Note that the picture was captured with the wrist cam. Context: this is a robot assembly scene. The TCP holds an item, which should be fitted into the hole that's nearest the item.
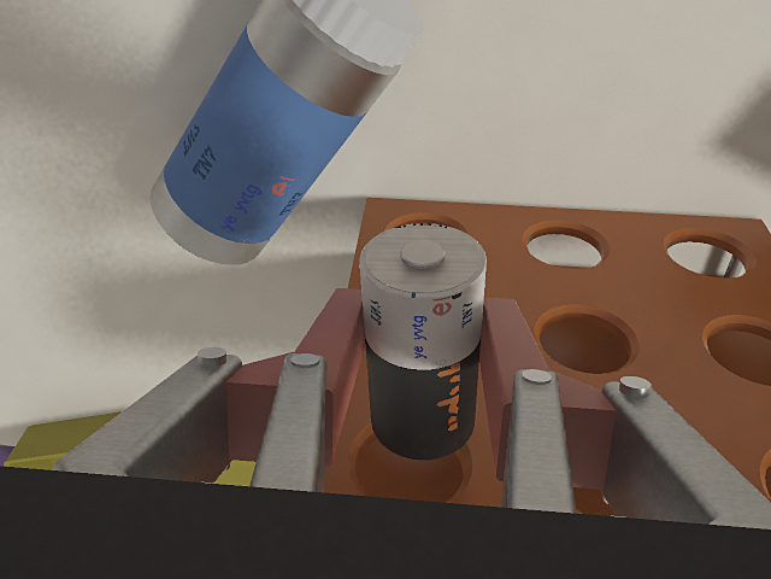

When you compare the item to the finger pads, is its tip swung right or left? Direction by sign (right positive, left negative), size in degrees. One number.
+3

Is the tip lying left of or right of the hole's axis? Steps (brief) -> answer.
Tip at (422, 418), hole at (410, 459)
Gap along the axis ≈ 10.1 mm
Pushed straight in, it lands at (420, 444)
Its miss has a component of 10.0 px right
Scale that way ≈ 3.89 px/mm
Offset = 10.0 / 3.89 = 2.6 mm
So: right

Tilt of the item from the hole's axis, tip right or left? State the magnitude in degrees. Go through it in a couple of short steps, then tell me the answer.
Tip at (422, 418)
50 mm back along its center line: (422, 256)
If it were straight, that would be at (434, 255)
The difference has a component of 11.3 px left
At about 4.89 px/mm, that's 11.3 / 4.89 = 2.3 mm
Its rear end leans asin(2.3 / 50) = 3° that way, so its tip points right
So: right, 3°

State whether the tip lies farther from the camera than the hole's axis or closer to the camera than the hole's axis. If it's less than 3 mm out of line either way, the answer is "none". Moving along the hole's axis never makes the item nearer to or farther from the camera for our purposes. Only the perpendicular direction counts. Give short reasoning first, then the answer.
Tip at (422, 418), hole at (410, 459)
Gap along the axis ≈ 10.1 mm
Pushed straight in, it lands at (420, 444)
Its miss has a component of 16.0 px farther from the camera
Scale that way ≈ 3.14 px/mm
Offset = 16.0 / 3.14 = 5.1 mm
So: farther
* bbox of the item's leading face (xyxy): [371, 381, 474, 461]
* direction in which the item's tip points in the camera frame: [0.03, 0.78, 0.62]
